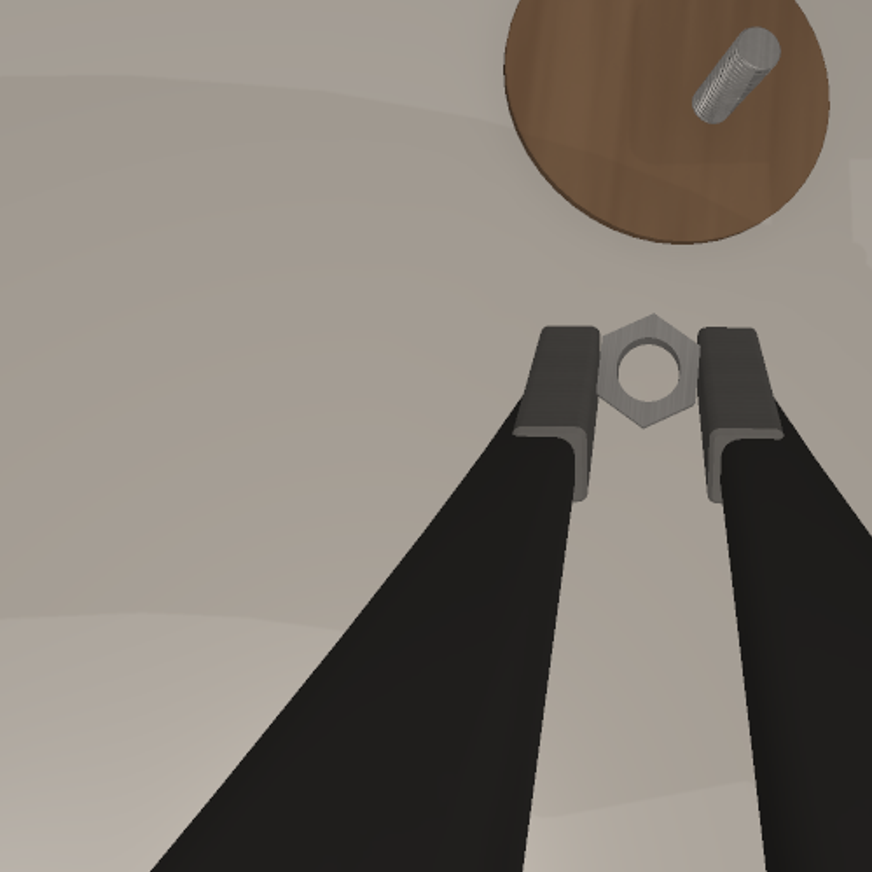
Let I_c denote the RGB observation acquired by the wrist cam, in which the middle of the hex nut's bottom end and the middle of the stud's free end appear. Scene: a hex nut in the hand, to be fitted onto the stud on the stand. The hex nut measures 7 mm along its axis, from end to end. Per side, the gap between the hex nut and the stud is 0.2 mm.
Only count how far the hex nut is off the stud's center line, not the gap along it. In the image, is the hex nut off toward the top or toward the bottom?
Bottom

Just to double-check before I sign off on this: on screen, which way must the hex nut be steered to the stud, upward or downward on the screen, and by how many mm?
Upward, 55.5 mm

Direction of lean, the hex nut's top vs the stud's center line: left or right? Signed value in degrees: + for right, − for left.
-15
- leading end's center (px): (648, 374)
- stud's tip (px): (759, 47)
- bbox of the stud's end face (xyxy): [737, 26, 781, 69]
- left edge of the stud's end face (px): (737, 45)
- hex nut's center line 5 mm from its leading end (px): (648, 370)
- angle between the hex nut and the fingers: 33°
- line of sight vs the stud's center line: 34°
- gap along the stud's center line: 9.5 mm
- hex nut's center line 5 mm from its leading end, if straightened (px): (658, 370)
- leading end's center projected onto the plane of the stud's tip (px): (631, 380)
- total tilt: 15°
